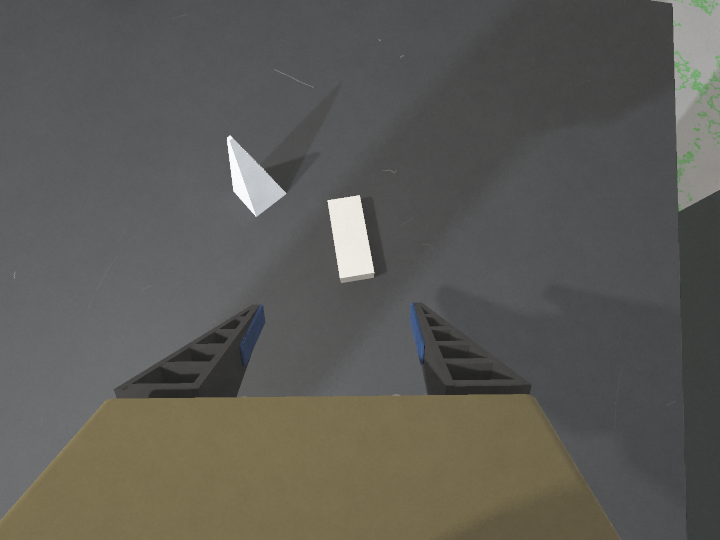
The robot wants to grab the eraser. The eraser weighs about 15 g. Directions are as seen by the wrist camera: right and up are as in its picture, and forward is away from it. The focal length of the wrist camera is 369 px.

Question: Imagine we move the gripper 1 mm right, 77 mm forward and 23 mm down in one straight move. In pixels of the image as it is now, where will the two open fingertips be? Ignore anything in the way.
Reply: [299, 336] and [394, 335]

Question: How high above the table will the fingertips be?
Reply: 37 mm

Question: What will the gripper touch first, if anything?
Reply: Nothing
